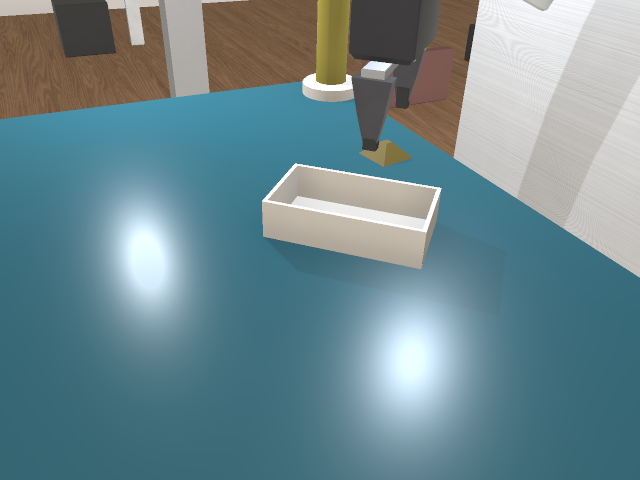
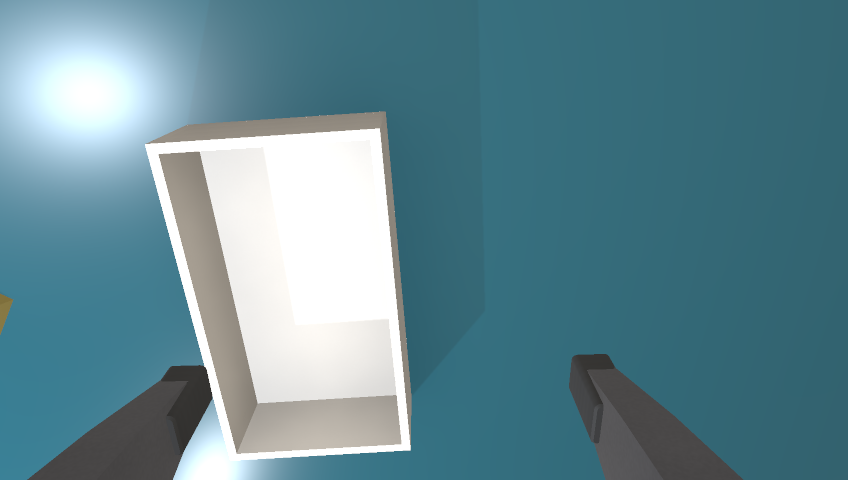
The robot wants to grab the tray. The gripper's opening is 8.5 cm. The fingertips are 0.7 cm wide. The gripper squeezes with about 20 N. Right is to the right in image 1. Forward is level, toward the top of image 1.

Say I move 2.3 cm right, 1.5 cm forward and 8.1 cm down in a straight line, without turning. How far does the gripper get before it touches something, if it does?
All the way
